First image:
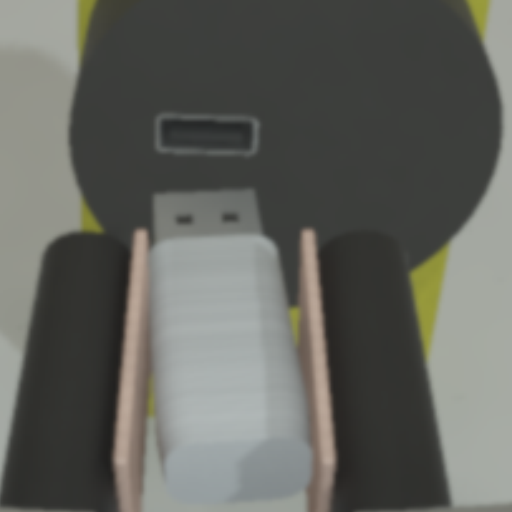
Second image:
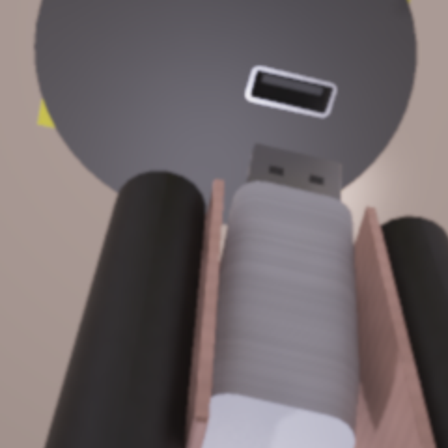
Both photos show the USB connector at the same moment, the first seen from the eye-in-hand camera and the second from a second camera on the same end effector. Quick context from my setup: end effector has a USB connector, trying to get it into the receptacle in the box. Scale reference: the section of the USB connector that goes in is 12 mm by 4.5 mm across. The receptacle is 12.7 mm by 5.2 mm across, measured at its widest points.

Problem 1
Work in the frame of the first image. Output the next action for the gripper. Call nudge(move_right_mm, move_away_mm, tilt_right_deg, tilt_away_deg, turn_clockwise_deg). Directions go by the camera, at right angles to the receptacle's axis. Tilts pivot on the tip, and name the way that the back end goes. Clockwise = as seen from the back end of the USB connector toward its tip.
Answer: nudge(0.1, 2.0, -5, 2, 2)
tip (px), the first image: (203, 205)
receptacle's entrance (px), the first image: (206, 134)
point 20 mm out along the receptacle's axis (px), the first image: (204, 227)
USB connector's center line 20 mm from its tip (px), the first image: (217, 313)
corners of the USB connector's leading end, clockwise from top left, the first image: (153, 192), (254, 188), (253, 218), (154, 223)
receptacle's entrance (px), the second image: (291, 92)
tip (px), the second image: (294, 165)
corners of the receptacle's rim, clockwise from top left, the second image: (256, 68), (335, 86), (325, 115), (247, 97)
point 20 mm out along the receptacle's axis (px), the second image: (297, 160)
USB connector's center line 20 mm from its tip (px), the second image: (286, 262)
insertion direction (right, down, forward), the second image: [-0.01, -0.38, 0.92]
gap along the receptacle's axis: 18.2 mm
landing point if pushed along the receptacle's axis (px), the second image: (289, 103)
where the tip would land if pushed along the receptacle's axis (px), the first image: (205, 122)
